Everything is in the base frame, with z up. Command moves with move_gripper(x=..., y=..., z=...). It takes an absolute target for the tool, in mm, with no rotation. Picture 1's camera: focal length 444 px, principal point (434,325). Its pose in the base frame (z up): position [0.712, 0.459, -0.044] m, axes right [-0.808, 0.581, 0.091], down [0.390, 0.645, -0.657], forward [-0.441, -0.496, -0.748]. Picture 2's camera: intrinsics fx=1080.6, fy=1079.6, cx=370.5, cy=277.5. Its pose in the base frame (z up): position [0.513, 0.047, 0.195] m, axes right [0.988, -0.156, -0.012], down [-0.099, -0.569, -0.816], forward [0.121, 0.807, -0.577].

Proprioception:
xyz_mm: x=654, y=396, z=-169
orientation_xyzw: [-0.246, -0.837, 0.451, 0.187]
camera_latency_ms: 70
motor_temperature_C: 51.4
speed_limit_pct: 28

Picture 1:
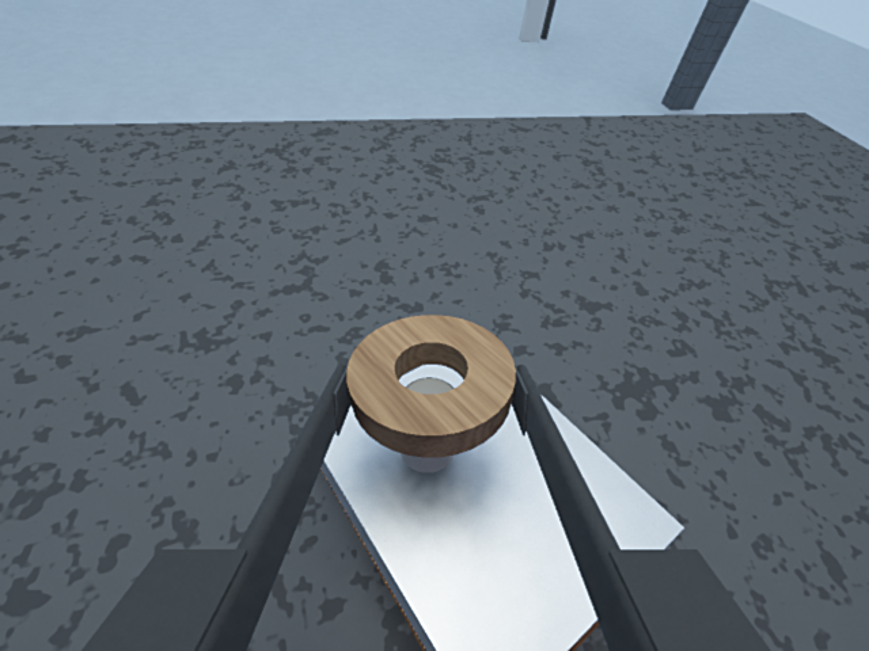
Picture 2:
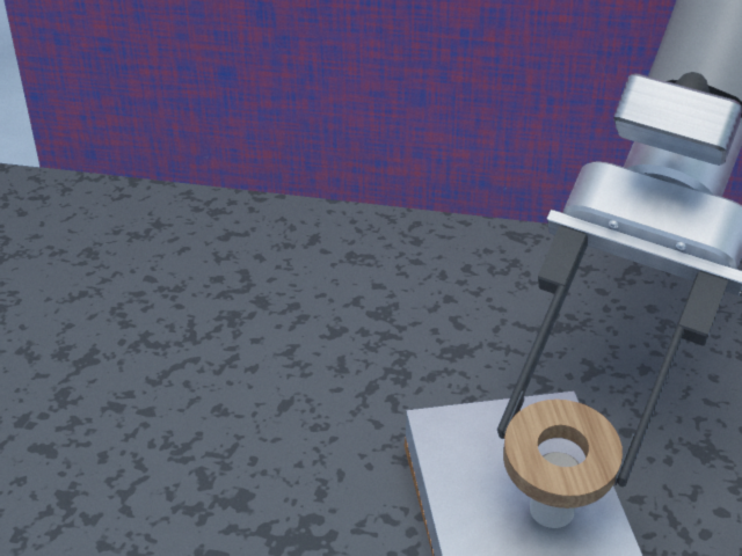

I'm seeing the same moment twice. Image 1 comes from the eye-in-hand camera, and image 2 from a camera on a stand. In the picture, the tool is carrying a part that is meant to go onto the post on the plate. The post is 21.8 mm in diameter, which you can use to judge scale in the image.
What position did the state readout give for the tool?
x=654, y=396, z=-169

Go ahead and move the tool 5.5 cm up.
move_gripper(x=654, y=396, z=-114)

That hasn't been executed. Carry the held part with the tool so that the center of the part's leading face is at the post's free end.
move_gripper(x=654, y=396, z=-174)
